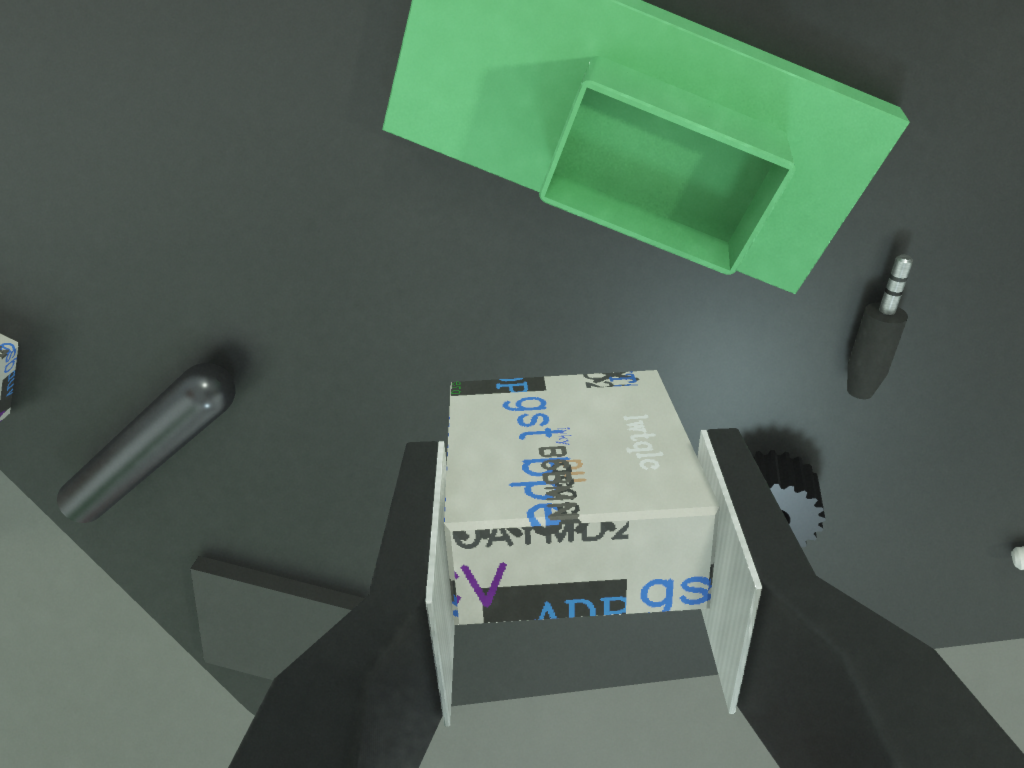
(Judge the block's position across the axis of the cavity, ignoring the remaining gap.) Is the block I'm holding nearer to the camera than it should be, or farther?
It's farther than it should be.
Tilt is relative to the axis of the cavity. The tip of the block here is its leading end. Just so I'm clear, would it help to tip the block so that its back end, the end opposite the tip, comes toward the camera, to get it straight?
No
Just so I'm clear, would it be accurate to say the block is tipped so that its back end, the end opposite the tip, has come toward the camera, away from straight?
Yes
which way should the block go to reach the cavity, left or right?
right
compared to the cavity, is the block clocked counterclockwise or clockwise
counterclockwise
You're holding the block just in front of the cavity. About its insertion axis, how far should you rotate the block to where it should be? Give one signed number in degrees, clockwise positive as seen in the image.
+22°
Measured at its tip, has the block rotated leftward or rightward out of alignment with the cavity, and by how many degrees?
Leftward, 12°
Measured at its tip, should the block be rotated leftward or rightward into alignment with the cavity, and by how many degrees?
Rightward, 12°
